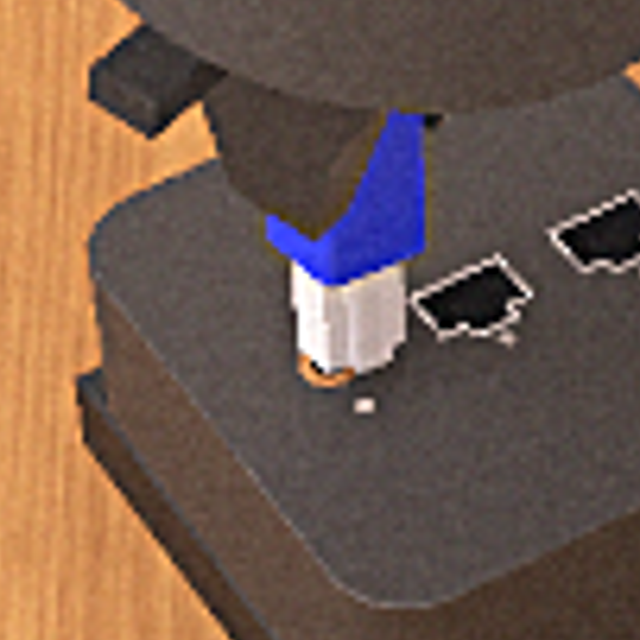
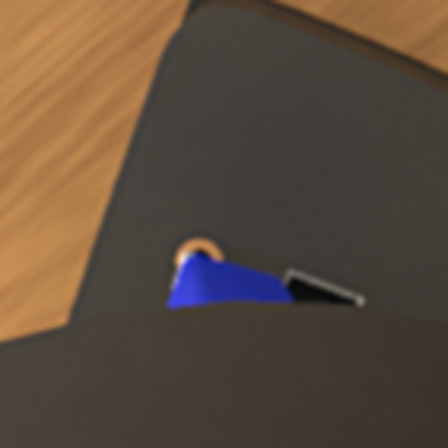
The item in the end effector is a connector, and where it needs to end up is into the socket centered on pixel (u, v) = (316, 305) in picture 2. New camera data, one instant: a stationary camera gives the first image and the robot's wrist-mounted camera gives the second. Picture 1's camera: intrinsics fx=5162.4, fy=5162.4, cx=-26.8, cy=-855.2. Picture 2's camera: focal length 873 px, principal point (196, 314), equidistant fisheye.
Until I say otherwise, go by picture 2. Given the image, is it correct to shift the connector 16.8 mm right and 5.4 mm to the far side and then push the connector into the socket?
Not yet. Tilt the connector's rear end 9 deg left and 4 deg to the far side, pivoting on its tip. Twist it 3 deg clockwise, as seen from its rear end. Then make that move, and slide it straight in.
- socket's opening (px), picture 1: (470, 297)
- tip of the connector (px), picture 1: (352, 345)
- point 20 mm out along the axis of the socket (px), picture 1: (460, 179)
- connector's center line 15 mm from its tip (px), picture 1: (347, 244)
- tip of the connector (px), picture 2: (213, 279)
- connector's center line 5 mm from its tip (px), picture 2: (216, 289)
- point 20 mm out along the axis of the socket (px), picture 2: (322, 362)
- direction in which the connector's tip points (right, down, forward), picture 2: [-0.07, -0.35, 0.94]
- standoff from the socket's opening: 2.5 mm
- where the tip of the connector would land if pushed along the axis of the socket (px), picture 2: (214, 273)
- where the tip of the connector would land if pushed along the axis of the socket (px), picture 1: (353, 359)
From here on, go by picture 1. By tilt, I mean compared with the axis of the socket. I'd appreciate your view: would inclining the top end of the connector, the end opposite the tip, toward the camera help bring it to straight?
Yes
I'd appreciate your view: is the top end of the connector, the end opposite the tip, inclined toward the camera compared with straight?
No
